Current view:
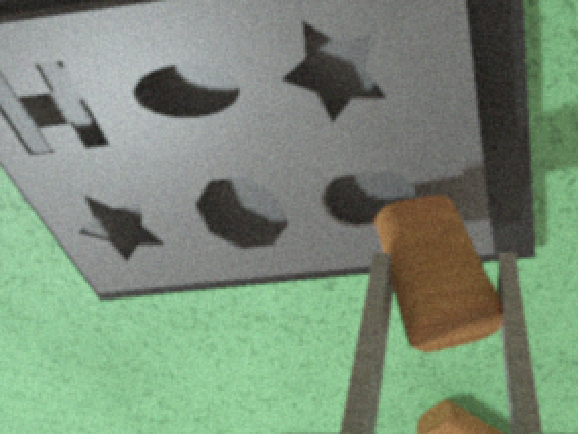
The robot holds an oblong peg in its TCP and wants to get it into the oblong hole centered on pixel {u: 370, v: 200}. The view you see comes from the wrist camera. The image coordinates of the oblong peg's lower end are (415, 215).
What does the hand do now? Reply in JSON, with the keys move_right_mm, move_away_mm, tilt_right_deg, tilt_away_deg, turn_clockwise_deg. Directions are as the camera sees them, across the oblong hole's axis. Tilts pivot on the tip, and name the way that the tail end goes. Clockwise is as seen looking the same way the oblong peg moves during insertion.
{"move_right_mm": -16.0, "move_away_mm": -0.5, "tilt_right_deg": -17, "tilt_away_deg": -1, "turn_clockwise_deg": -8}
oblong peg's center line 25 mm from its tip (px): (434, 266)
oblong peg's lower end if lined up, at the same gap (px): (368, 206)
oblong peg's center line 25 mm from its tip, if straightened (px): (410, 264)
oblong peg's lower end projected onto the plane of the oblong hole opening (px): (416, 208)
